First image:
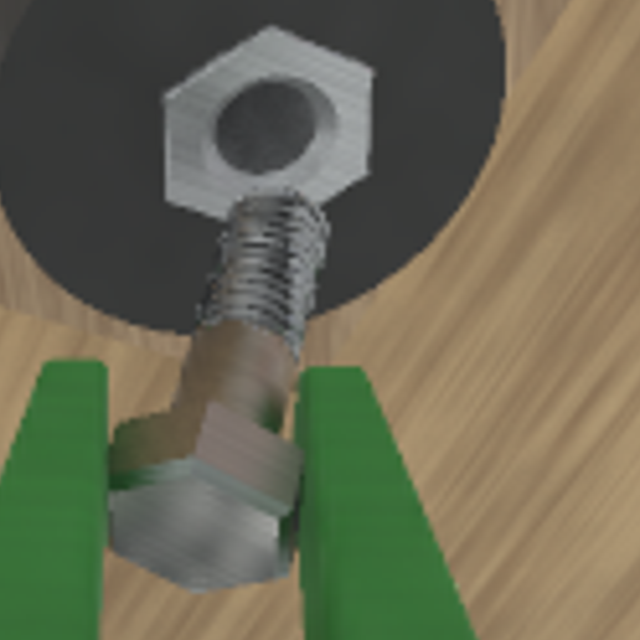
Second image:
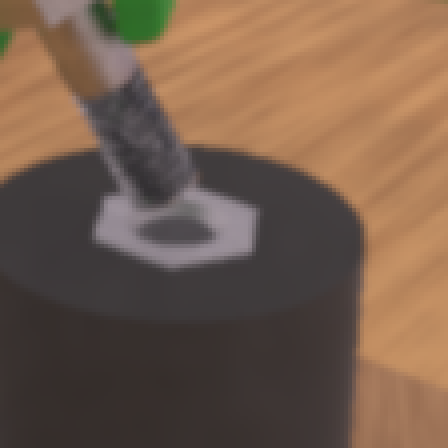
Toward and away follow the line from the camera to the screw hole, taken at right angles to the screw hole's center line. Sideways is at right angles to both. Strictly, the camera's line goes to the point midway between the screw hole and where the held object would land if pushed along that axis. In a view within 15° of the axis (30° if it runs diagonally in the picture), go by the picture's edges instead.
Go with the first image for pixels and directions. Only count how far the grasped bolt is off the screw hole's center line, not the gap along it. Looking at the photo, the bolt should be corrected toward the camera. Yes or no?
Yes

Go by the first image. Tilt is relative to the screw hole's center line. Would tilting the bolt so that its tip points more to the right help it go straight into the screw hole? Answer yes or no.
no

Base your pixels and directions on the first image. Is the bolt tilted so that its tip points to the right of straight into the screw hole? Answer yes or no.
yes

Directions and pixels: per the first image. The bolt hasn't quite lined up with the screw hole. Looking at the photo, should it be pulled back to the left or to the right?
It should be pulled back to the right.

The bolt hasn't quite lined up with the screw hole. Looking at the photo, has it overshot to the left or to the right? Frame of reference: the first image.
It has overshot to the left.
